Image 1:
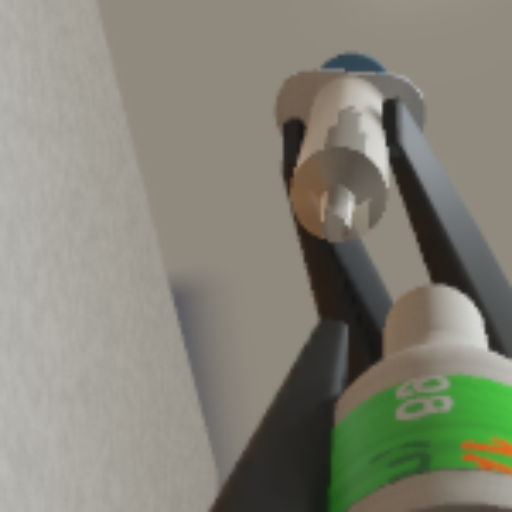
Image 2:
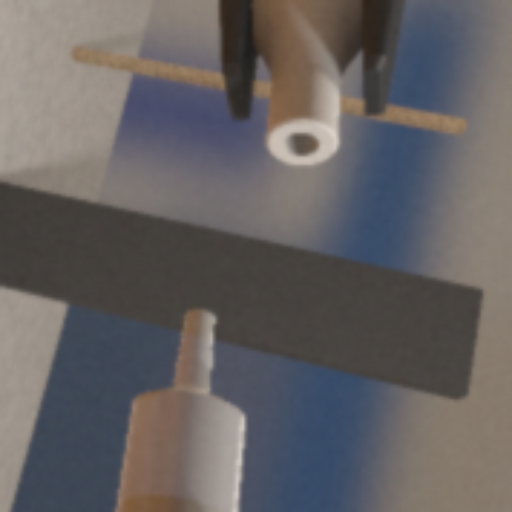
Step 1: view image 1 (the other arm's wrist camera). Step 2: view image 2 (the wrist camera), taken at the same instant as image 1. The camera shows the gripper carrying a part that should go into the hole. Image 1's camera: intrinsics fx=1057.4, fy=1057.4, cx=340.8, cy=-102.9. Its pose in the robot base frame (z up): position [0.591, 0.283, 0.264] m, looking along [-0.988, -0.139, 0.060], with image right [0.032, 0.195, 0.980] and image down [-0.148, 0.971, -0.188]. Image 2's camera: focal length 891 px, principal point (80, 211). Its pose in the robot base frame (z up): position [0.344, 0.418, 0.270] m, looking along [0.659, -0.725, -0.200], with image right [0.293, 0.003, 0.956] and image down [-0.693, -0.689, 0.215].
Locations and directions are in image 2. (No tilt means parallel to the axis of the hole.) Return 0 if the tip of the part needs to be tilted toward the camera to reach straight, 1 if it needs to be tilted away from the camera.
1

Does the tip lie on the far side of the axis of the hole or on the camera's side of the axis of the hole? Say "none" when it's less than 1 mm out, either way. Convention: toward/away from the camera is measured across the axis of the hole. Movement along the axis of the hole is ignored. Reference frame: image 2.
far side

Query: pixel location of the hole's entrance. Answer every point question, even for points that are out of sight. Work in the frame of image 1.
(434, 332)

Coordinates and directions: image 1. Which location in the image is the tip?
(334, 229)

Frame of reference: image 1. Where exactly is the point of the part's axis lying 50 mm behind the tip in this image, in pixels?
(346, 135)

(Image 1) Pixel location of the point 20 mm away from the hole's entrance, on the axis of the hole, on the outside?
(427, 270)

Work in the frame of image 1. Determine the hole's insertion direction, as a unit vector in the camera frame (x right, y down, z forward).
[-0.04, 0.01, -1.00]

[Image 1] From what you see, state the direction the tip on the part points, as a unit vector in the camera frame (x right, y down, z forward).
[-0.04, 0.06, -1.00]

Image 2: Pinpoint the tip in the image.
(200, 316)

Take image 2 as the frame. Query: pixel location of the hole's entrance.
(301, 144)

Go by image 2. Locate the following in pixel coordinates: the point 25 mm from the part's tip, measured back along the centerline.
(180, 479)

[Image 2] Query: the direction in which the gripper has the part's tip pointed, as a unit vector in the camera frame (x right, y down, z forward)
[0.18, -0.83, 0.53]

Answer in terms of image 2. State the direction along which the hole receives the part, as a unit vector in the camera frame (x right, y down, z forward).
[0.19, -0.80, 0.57]

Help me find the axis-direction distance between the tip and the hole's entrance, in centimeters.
3.31 cm

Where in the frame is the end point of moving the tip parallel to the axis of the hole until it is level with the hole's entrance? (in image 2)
(221, 149)

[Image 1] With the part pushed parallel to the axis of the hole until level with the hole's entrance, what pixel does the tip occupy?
(319, 320)

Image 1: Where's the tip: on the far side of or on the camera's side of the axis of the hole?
camera's side
